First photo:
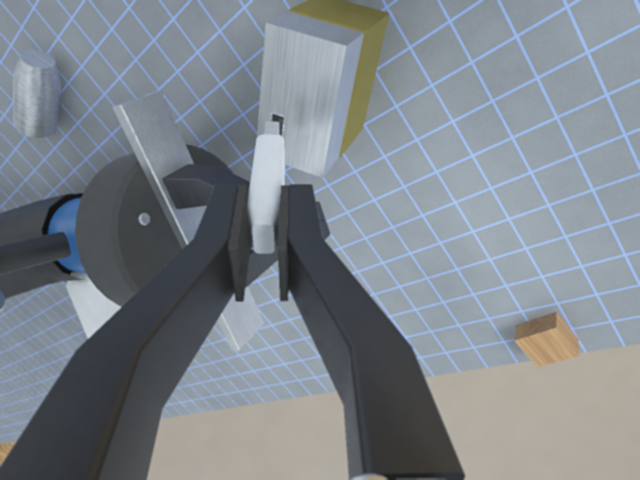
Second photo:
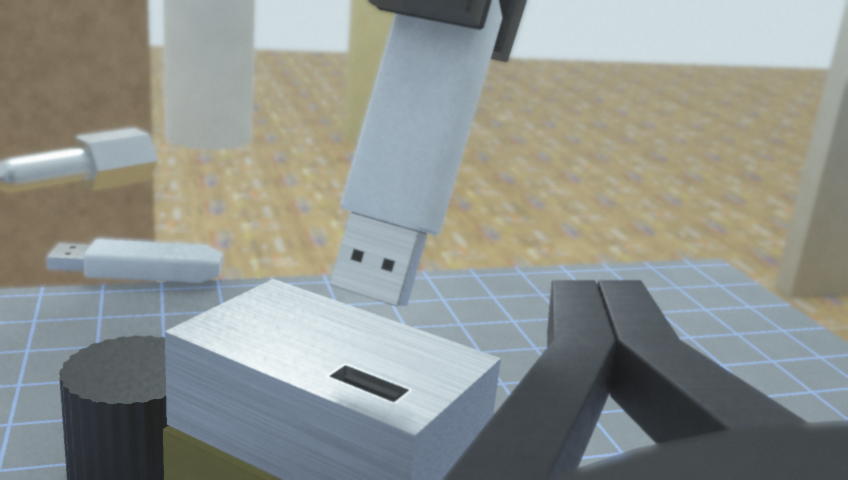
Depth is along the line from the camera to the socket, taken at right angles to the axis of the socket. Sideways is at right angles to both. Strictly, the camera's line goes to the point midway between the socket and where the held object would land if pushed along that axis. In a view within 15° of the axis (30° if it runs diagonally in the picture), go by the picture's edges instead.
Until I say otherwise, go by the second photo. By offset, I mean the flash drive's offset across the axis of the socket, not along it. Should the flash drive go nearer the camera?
Yes
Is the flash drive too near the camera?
No
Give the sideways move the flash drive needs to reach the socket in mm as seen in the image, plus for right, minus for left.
+1 mm
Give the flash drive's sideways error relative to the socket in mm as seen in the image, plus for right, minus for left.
-1 mm
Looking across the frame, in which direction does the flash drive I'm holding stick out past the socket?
To the left.
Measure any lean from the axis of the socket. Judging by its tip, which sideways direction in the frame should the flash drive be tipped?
Right
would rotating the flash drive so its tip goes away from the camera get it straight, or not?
yes
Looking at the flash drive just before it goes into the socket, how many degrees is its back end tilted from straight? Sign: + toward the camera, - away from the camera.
-21°
